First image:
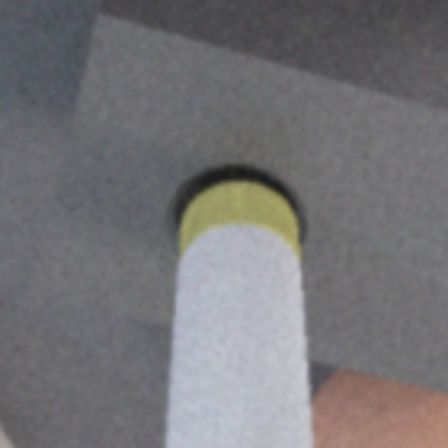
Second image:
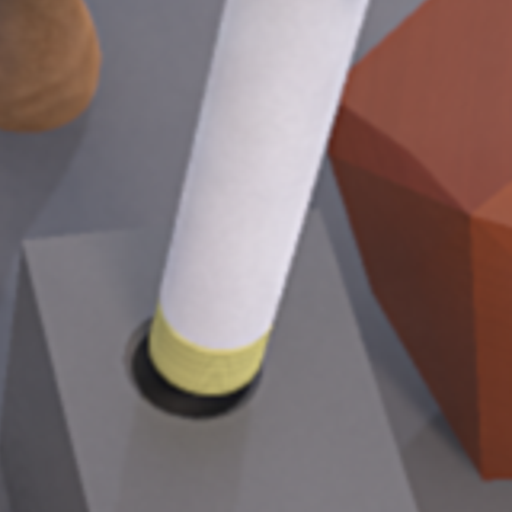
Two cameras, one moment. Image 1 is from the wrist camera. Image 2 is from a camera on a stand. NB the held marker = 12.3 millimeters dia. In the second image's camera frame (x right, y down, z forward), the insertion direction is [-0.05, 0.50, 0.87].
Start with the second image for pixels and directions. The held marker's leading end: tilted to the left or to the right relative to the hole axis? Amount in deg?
left, 1°
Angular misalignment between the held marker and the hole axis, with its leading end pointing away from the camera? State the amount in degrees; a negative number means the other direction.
1
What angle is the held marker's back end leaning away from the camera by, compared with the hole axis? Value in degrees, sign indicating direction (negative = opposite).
-1
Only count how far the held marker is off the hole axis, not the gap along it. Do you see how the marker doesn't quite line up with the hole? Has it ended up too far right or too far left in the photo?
It's ended up too far right.
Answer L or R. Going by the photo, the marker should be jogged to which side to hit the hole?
L
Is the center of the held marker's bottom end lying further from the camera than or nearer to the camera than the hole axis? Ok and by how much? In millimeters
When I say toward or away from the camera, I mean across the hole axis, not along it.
further, 0.3 mm
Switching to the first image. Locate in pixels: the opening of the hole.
(236, 224)
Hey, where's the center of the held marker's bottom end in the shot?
(239, 227)
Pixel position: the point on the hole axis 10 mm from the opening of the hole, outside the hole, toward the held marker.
(233, 278)
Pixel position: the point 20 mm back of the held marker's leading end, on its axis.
(239, 343)
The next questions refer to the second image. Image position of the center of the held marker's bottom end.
(204, 352)
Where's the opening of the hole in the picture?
(193, 363)
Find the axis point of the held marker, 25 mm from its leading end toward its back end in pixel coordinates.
(242, 205)
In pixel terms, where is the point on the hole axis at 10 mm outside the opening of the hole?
(206, 306)
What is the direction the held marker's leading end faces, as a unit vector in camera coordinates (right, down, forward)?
[-0.06, 0.48, 0.88]
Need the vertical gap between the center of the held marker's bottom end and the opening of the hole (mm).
1.9 mm
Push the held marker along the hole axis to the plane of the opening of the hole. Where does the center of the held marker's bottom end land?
(201, 363)
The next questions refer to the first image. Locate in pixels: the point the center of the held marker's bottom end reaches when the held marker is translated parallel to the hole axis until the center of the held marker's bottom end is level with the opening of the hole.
(239, 217)
